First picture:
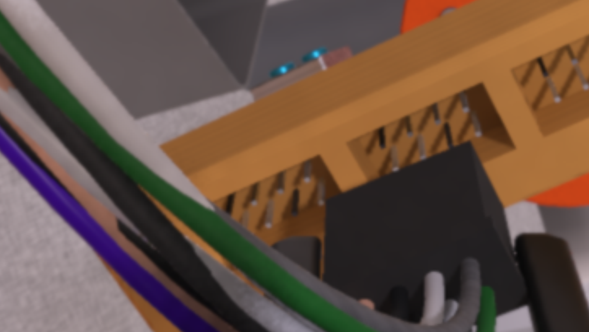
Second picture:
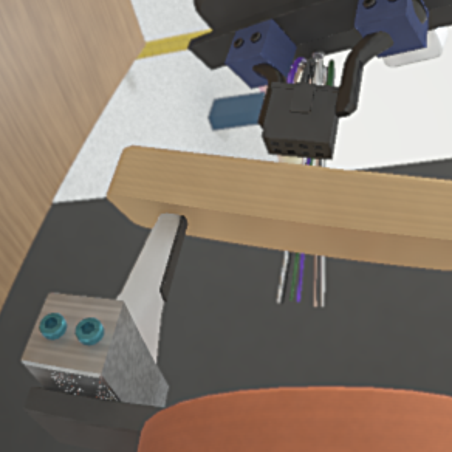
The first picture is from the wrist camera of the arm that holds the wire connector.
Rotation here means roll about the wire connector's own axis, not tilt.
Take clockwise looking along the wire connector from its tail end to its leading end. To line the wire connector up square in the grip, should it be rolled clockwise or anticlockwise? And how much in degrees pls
clockwise, 25 degrees
